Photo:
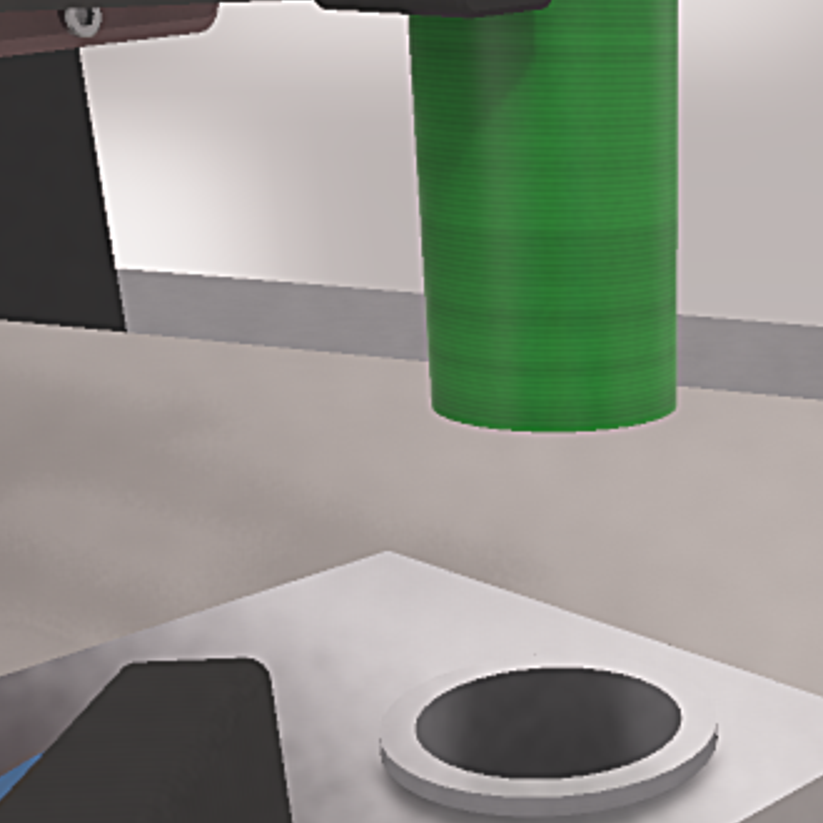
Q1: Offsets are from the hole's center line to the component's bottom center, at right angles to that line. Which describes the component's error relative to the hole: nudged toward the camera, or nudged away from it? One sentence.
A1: It's nudged away from the camera.

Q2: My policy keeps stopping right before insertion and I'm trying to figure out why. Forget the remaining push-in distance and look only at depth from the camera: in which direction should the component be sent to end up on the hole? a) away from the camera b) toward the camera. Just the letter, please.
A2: b

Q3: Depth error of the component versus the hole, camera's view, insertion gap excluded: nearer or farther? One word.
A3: farther

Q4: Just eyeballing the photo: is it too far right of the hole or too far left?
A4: It's too far right.

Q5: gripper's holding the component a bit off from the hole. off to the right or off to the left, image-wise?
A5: to the right

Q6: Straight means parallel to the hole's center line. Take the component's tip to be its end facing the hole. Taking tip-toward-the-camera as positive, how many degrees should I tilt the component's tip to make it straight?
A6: -2 degrees

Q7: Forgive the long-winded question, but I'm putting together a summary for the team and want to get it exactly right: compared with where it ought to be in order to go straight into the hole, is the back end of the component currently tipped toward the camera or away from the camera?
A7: Away

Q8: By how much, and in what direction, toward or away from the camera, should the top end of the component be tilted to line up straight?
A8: 2° toward the camera
